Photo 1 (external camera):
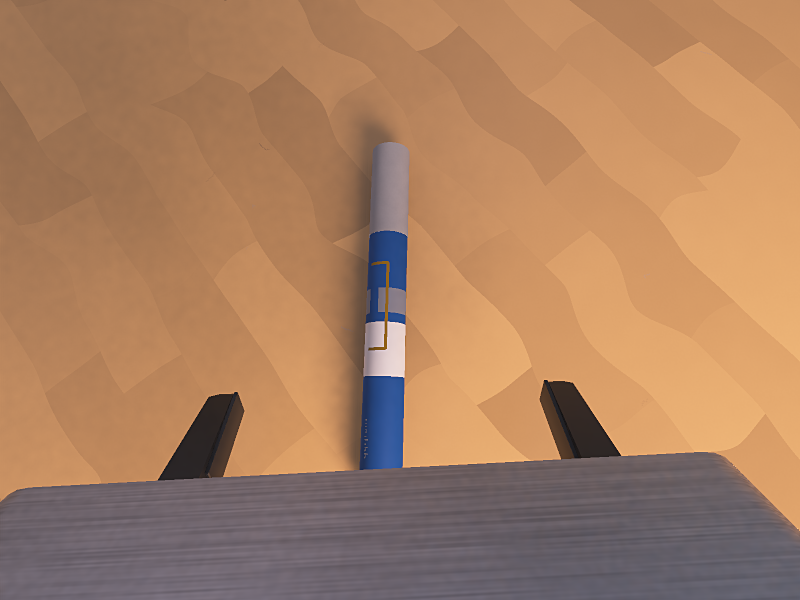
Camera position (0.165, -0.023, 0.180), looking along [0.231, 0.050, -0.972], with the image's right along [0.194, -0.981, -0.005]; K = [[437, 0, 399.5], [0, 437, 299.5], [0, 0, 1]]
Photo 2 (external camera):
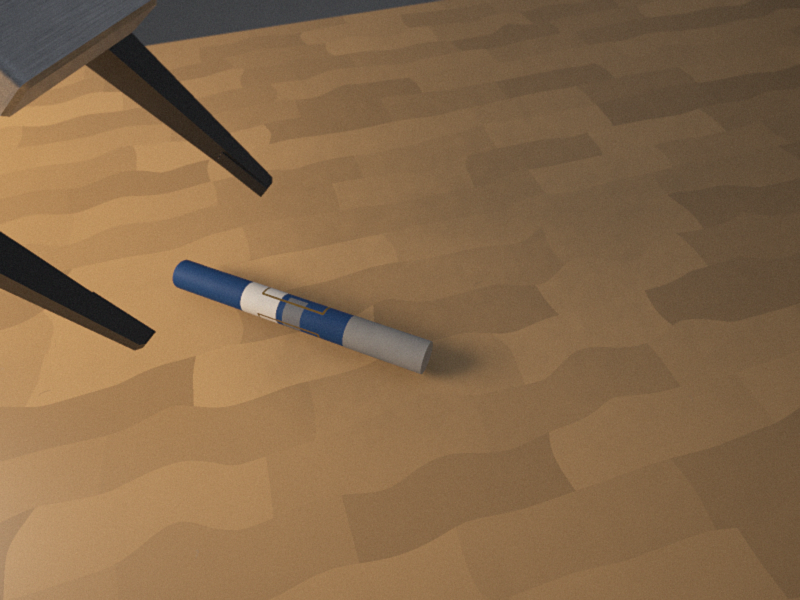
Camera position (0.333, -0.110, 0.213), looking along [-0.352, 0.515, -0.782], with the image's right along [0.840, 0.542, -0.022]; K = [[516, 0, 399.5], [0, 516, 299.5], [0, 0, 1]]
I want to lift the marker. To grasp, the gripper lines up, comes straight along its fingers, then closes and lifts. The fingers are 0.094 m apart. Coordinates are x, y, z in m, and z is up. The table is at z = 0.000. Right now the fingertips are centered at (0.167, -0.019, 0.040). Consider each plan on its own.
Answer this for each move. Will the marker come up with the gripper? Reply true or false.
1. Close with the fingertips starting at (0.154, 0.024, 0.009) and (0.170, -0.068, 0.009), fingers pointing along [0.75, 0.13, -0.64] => true
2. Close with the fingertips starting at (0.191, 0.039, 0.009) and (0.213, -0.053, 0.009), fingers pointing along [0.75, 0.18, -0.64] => true
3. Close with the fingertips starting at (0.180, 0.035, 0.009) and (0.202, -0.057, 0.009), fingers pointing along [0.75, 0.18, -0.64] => true
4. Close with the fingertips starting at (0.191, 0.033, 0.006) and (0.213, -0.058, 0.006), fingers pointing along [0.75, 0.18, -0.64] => true
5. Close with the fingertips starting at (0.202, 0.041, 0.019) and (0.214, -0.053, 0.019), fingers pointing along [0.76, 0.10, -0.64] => false
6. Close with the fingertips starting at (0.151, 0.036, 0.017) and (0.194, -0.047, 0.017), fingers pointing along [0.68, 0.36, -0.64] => false
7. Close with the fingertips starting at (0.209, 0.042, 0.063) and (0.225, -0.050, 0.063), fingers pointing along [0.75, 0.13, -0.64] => false
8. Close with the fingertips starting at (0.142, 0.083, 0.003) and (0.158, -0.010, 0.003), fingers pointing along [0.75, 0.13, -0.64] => false
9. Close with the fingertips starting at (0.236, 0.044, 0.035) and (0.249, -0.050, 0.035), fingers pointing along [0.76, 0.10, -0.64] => false
